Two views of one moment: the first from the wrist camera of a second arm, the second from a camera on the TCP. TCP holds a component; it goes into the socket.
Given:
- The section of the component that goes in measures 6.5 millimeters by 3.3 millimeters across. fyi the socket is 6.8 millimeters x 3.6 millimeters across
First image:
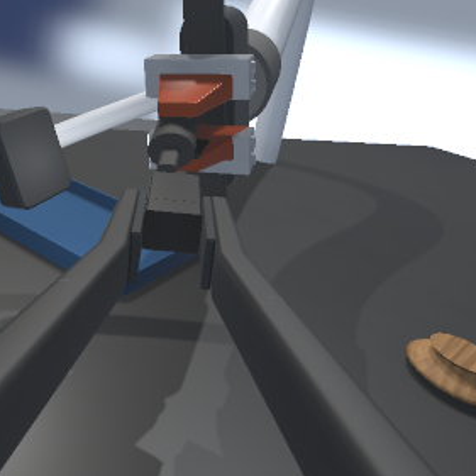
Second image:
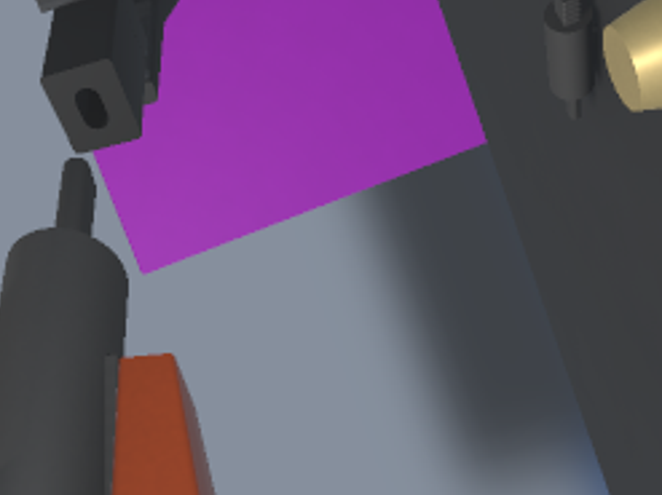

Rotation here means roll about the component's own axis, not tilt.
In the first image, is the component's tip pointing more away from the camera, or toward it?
Toward
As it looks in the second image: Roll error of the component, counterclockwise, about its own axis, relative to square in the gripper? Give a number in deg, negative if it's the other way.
0
